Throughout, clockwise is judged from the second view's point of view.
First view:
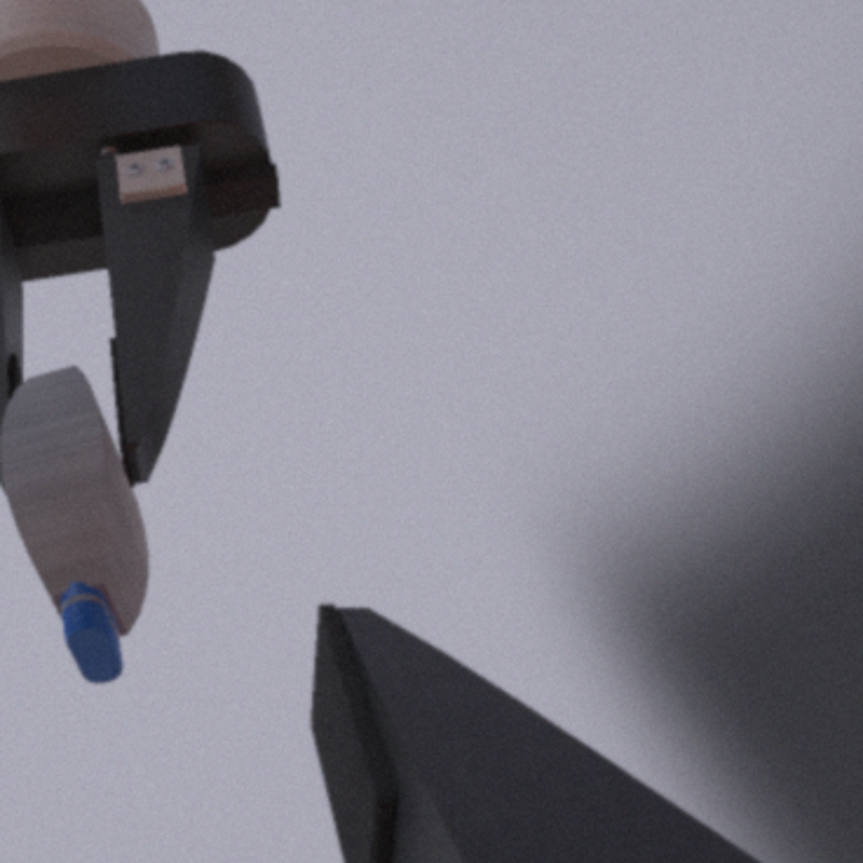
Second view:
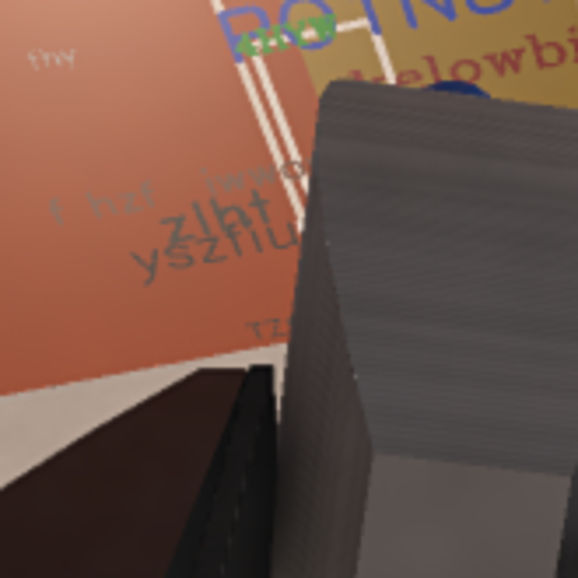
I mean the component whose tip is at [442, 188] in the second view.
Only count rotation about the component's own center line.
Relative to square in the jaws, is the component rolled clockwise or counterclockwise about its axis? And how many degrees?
7° clockwise
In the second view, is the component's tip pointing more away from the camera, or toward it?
away
